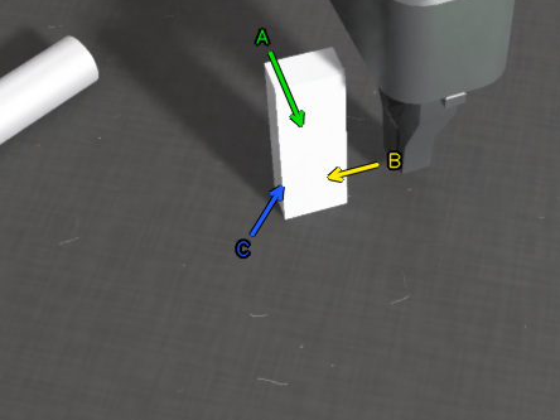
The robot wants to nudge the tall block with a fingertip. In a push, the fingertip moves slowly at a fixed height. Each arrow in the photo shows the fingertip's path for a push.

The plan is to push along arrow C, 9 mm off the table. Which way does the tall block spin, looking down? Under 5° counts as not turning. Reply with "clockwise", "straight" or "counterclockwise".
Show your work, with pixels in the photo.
The push goes from [252, 234] to [281, 187].
In the photo, it goes mostly up.
The center of mass is at [307, 137]. Projected to the push's height, it's at [310, 184].
The push's line passes left of the center of mass.
Pushing up, left of the center of mass, turns it clockwise.
Answer: clockwise
